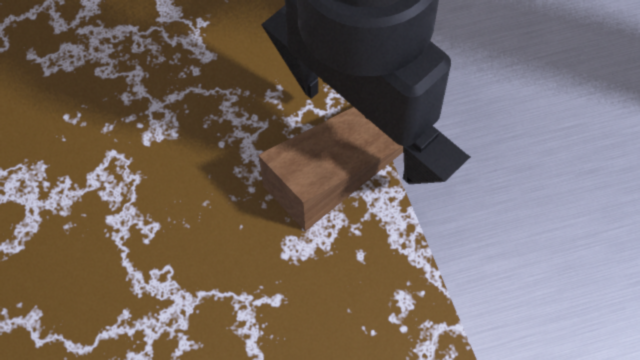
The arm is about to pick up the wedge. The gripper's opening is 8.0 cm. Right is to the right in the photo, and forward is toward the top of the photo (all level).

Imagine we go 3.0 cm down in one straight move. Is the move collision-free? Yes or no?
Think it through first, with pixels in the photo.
Path of the gripper's tip: (359, 134) to (358, 156)
Height above the table: 1.7 cm to -1.2 cm
After 1.8 cm, a finger hits the table at (401, 190).
Answer: No
